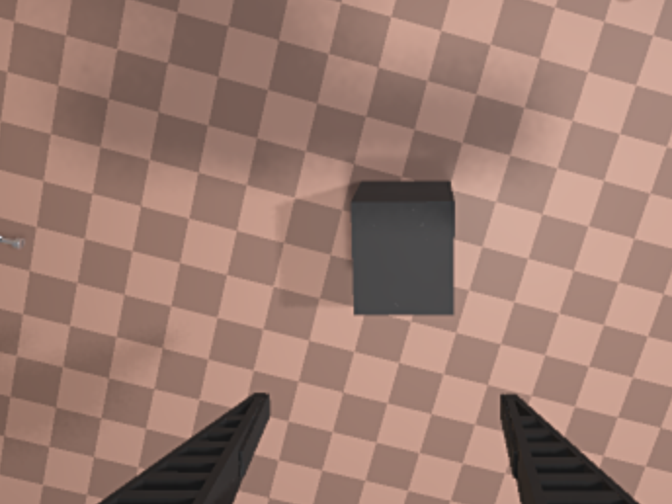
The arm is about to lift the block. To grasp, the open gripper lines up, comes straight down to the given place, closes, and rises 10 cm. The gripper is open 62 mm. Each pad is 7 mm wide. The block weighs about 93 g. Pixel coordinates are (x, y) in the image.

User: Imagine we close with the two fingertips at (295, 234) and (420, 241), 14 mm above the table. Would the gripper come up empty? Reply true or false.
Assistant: true
